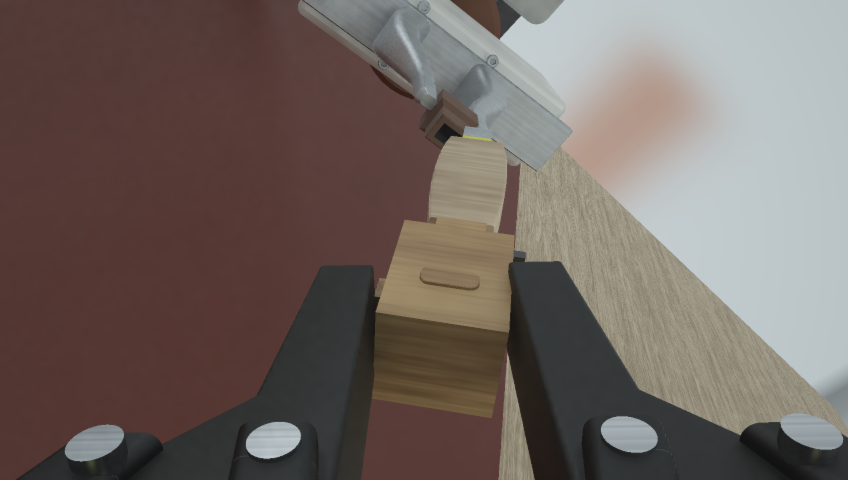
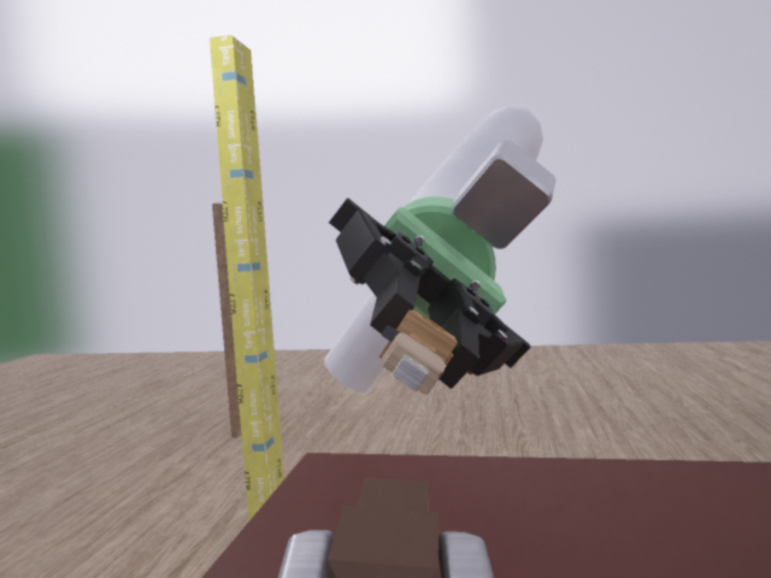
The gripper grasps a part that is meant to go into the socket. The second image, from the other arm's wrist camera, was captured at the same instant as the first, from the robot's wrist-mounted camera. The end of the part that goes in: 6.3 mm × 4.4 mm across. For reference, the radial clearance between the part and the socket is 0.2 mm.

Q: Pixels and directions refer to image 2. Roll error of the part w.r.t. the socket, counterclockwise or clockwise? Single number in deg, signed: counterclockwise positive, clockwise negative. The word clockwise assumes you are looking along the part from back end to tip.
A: 32

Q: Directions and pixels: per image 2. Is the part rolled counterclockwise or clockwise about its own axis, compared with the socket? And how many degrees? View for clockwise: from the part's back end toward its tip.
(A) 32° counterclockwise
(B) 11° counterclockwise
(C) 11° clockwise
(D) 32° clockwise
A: A

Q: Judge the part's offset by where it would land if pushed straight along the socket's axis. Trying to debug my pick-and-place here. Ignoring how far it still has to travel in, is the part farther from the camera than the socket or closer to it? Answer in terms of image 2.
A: Closer

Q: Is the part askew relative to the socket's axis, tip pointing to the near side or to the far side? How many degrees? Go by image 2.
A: near side, 11°

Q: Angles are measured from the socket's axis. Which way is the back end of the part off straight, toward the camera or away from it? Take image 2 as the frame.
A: Away from the camera, by 11°.

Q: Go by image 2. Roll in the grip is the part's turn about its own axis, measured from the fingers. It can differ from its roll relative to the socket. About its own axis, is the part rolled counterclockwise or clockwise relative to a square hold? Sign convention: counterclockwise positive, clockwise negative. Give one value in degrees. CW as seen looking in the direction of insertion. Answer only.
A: -5
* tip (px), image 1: (477, 136)
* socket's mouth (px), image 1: (448, 136)
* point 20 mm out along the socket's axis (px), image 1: (448, 159)
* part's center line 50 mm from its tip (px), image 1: (454, 265)
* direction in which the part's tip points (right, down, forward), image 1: [0.15, -0.57, 0.81]
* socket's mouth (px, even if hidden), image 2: (396, 502)
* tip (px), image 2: (409, 374)
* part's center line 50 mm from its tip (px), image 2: (417, 350)
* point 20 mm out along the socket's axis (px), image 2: (405, 444)
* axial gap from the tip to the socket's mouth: 29.6 mm
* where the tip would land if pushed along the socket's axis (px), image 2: (398, 438)
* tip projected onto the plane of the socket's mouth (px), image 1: (473, 105)

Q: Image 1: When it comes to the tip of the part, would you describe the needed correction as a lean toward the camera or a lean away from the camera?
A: Away

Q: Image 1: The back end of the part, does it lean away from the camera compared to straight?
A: Yes
